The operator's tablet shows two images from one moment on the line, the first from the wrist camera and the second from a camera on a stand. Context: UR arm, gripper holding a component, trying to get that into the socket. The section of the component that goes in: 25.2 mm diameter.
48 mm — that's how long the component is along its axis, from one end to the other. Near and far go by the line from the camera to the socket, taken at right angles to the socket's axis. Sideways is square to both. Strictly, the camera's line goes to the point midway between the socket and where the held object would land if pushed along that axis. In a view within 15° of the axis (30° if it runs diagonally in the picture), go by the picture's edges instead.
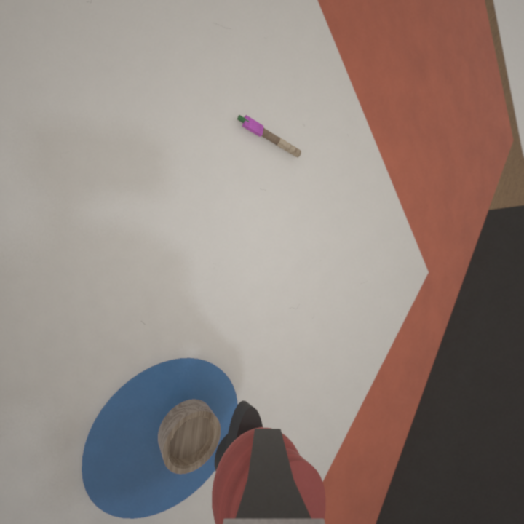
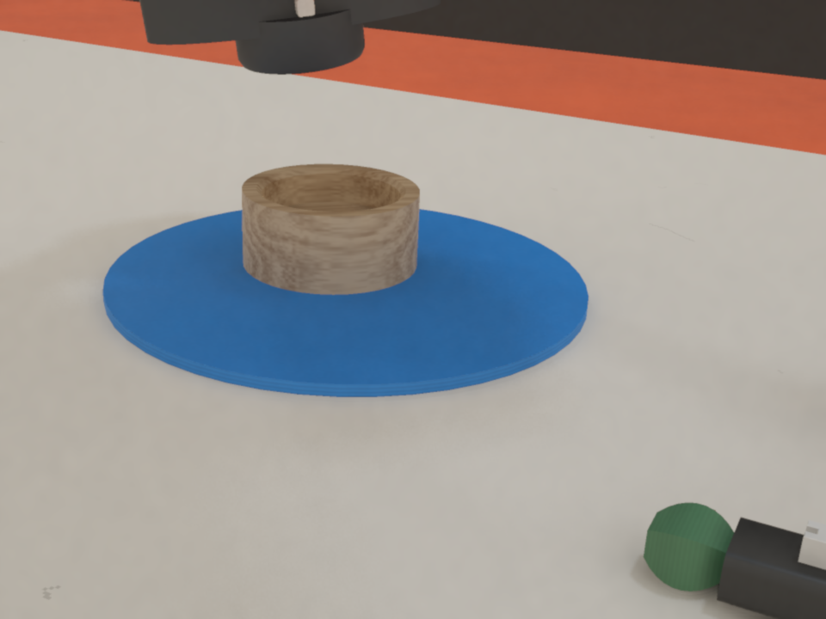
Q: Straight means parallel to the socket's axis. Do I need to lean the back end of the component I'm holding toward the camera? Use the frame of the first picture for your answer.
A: No.
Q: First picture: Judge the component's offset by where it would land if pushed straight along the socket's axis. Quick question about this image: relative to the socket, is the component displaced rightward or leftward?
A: It's displaced rightward.
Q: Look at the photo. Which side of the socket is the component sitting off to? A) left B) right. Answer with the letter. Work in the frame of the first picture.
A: B
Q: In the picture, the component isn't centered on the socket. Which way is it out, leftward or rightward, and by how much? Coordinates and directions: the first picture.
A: Rightward, 14.9 mm
